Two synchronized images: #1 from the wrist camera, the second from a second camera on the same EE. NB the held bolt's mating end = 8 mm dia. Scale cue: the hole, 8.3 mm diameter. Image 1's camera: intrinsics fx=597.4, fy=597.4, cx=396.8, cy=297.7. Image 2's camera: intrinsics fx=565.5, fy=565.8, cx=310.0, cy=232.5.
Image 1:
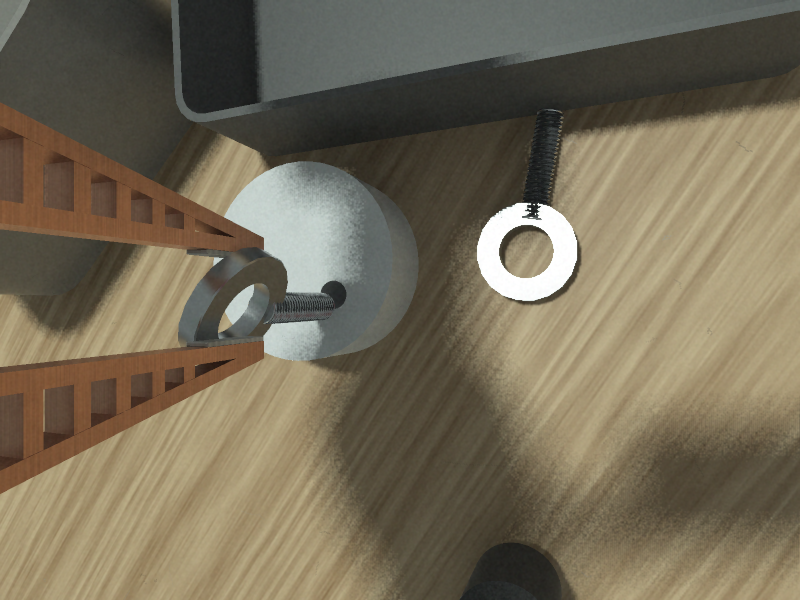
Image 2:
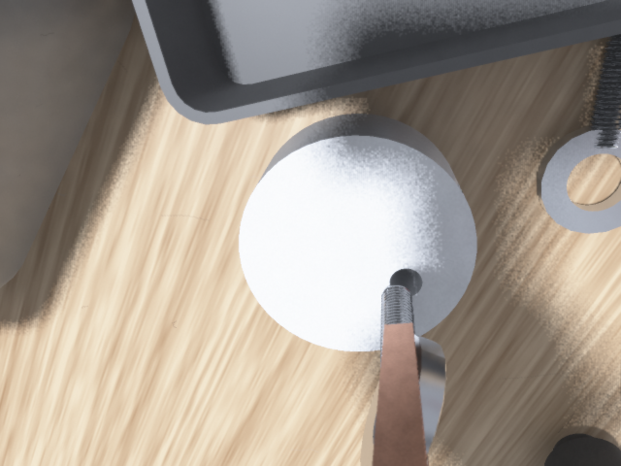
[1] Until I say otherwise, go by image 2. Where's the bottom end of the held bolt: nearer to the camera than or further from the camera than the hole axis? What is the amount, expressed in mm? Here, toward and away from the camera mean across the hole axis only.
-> Further, 3.4 mm
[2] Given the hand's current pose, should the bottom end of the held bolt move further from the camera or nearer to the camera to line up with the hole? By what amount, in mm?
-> Nearer, 3.4 mm
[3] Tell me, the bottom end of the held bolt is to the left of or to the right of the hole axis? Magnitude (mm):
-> Left, 2.7 mm
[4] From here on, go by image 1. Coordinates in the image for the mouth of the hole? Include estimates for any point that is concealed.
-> (333, 294)
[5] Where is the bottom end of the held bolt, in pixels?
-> (323, 306)
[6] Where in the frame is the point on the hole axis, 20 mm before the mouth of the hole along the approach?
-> (300, 293)
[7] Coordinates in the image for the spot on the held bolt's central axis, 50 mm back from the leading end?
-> (213, 309)
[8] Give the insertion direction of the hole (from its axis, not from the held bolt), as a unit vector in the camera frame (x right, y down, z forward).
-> [0.32, 0.02, 0.95]
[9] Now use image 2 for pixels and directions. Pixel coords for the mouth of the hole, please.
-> (405, 283)
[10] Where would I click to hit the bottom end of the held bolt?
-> (396, 297)
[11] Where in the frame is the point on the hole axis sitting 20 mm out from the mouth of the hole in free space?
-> (411, 325)
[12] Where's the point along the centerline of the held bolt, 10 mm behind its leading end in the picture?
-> (397, 319)
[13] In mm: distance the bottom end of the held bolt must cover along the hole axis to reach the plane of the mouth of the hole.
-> 1.0 mm
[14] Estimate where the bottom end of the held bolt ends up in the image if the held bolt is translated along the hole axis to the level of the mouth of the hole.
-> (396, 295)
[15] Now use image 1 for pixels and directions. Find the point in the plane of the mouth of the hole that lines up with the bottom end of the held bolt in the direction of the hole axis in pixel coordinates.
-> (324, 306)
